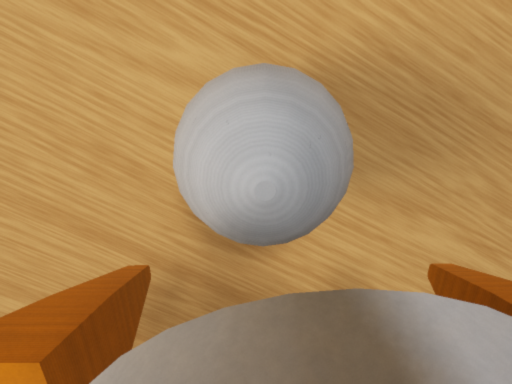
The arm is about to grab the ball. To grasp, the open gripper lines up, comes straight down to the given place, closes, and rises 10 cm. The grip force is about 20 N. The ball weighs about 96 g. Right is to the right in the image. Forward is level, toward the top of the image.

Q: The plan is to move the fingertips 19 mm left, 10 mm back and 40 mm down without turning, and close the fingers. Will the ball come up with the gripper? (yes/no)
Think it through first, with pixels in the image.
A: Open fingertips: (138, 232) and (334, 231)
Their height above the table: 31 mm
Way in: clear.
The fingers overlap it by 12 mm from their tips.
They only catch its edge, so the first finger pushes it aside.
Answer: no

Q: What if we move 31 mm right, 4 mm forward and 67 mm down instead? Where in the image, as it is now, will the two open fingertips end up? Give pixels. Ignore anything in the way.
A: (252, 182) and (424, 181)

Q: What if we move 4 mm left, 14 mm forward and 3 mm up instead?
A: (127, 237) and (429, 235)

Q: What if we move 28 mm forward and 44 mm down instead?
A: (175, 147) and (387, 145)

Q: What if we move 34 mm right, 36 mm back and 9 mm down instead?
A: (258, 333) and (484, 332)

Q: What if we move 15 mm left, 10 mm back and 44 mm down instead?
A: (150, 228) and (342, 227)

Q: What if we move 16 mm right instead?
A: (202, 270) and (480, 269)

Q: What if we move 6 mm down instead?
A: (156, 259) and (418, 257)

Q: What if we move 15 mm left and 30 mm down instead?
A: (136, 225) and (352, 223)
